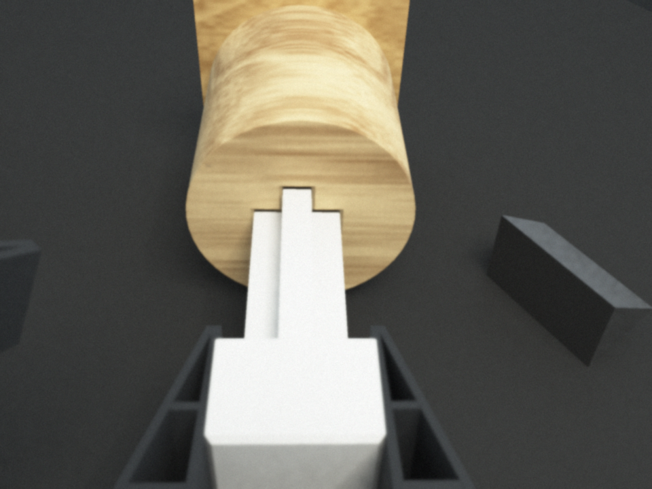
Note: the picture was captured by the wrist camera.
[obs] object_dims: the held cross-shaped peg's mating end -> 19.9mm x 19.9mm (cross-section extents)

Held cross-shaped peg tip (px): (296, 222)
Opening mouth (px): (296, 222)
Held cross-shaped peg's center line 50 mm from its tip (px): (295, 397)
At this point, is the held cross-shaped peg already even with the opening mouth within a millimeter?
Yes
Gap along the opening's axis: 0.2 mm
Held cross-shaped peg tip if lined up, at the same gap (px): (296, 223)
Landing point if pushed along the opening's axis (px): (296, 222)
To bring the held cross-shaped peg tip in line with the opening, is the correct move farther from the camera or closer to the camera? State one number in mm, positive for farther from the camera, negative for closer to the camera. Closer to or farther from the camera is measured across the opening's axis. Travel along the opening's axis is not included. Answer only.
0.0
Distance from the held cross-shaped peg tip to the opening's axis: 0.0 mm
